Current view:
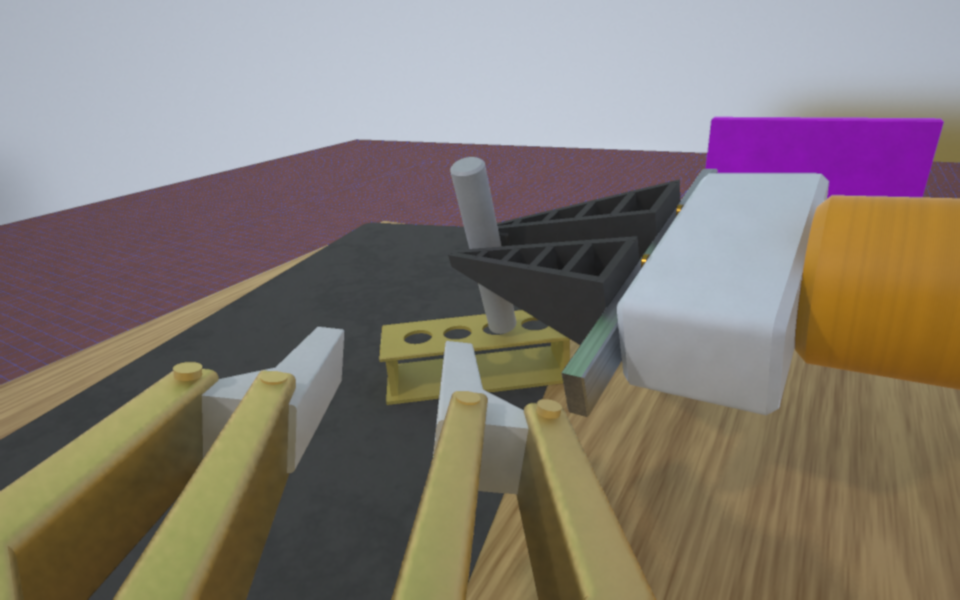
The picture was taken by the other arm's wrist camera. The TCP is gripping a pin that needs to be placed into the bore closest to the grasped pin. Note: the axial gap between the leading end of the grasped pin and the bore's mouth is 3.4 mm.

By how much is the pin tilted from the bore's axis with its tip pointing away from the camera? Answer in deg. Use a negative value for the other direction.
16
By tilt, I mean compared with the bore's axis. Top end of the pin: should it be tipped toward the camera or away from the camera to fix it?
away
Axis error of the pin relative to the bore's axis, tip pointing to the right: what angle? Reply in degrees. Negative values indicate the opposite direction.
7
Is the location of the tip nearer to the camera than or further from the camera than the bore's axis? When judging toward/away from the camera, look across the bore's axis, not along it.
Nearer
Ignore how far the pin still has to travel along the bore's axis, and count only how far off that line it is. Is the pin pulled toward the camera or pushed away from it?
pulled
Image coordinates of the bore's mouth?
(496, 328)
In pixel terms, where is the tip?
(502, 325)
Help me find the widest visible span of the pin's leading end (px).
23 px
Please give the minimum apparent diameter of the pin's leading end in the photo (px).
16 px
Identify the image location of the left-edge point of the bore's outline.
(482, 328)
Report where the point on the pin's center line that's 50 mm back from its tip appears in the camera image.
(482, 232)
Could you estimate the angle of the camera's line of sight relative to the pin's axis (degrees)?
46°
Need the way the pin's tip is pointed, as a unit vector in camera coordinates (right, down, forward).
[0.19, 0.74, 0.65]
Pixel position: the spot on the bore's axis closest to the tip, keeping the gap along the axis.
(496, 321)
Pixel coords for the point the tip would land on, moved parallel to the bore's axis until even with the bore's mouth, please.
(503, 331)
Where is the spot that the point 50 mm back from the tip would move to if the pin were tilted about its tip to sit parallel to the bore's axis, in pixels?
(497, 215)
